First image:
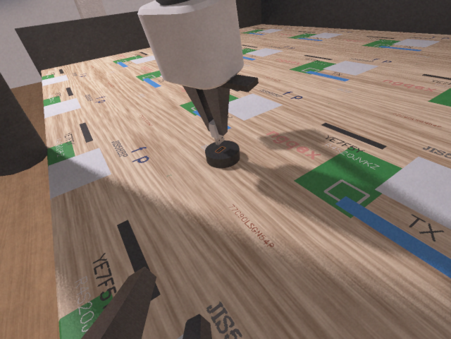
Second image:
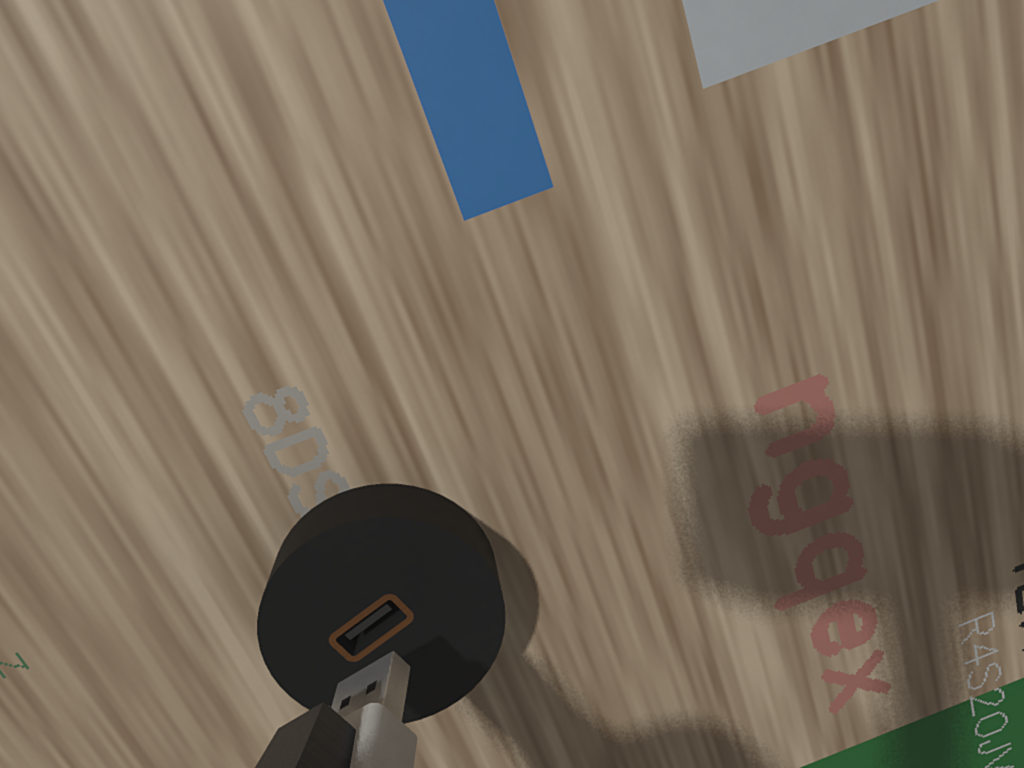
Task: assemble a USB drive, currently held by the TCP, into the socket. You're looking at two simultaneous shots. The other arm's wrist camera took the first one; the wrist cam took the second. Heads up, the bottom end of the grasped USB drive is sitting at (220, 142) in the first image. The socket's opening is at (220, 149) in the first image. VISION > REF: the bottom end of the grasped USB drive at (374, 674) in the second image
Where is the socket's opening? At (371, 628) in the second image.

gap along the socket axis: 11.0 mm
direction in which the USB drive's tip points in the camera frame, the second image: [-0.01, -0.40, 0.92]
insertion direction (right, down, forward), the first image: [0.10, 0.79, 0.61]
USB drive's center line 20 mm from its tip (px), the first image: (216, 129)
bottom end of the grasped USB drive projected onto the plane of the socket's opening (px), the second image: (377, 631)
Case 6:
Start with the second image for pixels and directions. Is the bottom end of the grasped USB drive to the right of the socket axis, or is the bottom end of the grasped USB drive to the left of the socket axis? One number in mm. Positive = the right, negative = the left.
+1.1
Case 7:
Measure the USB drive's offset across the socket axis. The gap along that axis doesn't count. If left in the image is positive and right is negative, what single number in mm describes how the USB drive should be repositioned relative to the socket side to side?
+1.1 mm
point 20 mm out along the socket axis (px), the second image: (363, 712)
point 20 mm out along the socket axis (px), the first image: (218, 135)
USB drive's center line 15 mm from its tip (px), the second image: (355, 757)
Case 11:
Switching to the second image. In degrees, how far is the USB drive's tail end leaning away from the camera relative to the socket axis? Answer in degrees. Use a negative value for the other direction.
+7.2
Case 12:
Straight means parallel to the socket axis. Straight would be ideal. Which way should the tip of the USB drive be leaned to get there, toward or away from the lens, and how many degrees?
Away from the lens, 7.2°
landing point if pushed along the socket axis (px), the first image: (221, 149)
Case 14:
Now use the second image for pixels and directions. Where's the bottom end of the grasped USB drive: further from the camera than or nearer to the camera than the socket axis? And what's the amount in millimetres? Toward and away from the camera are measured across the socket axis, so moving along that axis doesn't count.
further, 0.6 mm
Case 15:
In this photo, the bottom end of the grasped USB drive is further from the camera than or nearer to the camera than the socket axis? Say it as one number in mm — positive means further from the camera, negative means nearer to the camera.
+0.6
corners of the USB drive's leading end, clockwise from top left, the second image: (337, 682), (393, 649), (411, 666), (355, 698)
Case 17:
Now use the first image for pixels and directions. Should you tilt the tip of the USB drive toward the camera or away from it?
toward
